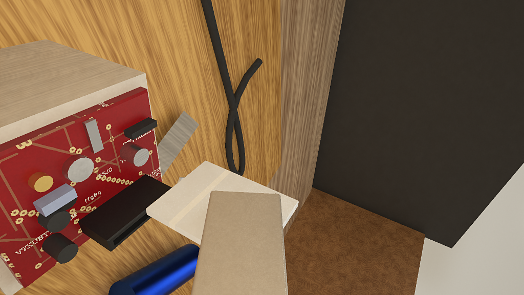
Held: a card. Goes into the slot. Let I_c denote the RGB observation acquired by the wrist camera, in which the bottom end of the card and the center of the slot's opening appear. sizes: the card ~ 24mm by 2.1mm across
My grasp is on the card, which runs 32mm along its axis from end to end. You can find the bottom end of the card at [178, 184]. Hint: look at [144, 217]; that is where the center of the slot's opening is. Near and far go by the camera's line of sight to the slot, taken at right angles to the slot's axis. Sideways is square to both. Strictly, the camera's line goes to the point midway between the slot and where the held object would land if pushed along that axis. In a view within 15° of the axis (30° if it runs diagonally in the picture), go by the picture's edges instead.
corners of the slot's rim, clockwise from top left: [113, 240], [170, 193], [171, 198], [114, 245]
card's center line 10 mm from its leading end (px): [206, 198]
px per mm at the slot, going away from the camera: 1.8
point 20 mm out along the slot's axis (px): [191, 244]
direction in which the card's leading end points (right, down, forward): [-0.87, -0.33, 0.37]
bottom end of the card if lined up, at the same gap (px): [178, 237]
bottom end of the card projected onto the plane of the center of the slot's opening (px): [141, 165]
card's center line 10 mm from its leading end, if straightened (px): [206, 198]
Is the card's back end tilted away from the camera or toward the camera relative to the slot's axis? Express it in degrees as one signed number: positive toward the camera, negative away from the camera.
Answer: 1
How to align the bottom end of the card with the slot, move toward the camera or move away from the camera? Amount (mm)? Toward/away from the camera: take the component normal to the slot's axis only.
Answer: away, 16 mm
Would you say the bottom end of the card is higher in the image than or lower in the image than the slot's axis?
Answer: higher
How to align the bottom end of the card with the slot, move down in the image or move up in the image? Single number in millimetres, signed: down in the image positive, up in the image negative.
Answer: 13
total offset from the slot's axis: 21 mm
